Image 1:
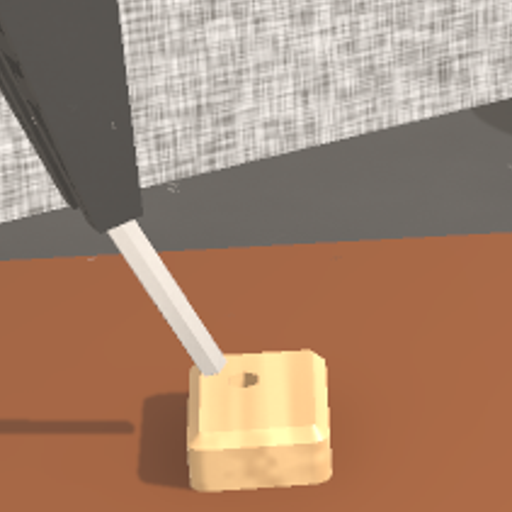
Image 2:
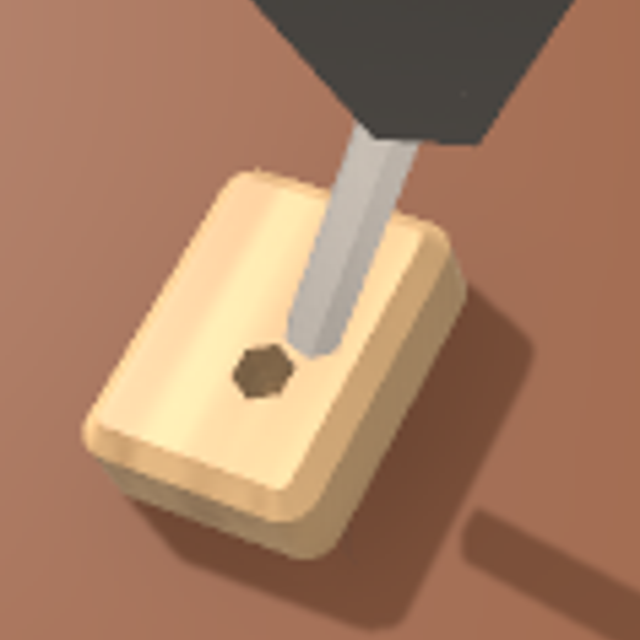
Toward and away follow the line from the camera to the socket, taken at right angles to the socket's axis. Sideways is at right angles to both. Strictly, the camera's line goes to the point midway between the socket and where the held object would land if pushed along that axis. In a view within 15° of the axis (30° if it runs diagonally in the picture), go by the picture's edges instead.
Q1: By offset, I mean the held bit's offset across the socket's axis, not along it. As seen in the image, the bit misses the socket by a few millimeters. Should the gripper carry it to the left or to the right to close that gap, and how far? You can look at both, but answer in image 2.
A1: To the left, 4.2 mm
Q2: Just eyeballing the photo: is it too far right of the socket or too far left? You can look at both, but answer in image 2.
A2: It's too far right.
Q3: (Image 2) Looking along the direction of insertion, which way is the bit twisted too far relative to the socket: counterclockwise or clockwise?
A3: counterclockwise
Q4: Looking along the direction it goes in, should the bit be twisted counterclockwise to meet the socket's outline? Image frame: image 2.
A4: No.
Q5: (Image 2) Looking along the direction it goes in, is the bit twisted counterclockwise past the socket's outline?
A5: Yes.
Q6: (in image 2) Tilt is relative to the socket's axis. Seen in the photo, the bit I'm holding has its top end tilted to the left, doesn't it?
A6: No
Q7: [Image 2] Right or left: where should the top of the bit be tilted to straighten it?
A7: left
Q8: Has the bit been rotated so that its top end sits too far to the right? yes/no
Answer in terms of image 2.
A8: yes
